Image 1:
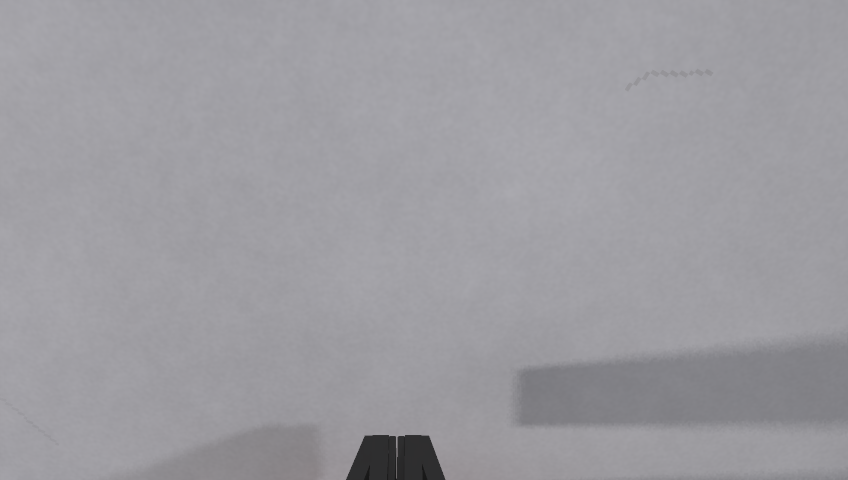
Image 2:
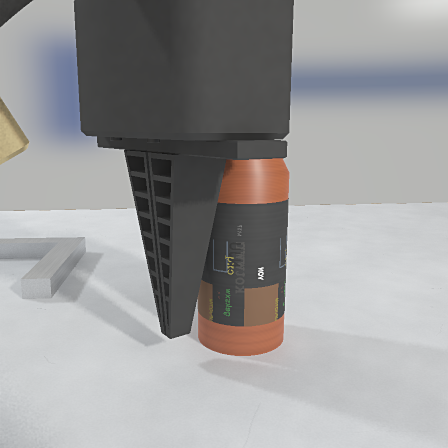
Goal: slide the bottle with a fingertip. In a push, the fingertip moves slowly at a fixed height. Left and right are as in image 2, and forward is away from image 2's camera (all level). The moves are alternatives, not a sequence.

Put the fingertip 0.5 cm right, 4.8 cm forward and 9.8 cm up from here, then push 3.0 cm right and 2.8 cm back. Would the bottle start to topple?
Yes

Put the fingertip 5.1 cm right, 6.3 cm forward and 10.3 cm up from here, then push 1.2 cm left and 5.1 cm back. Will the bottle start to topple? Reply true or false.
true
